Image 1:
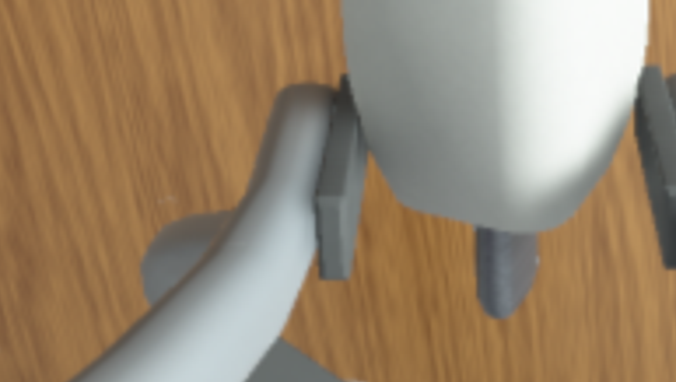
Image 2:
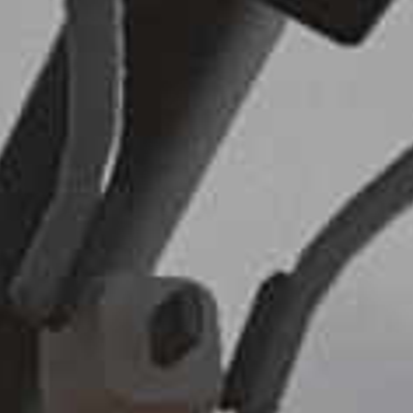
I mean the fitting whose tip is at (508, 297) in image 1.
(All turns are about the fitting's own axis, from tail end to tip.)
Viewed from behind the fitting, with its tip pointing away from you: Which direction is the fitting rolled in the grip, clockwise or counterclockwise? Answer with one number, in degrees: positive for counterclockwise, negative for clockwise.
-26.0

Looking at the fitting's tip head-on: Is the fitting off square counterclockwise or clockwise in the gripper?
counterclockwise

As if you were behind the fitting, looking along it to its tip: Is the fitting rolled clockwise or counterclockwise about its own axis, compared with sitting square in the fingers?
clockwise
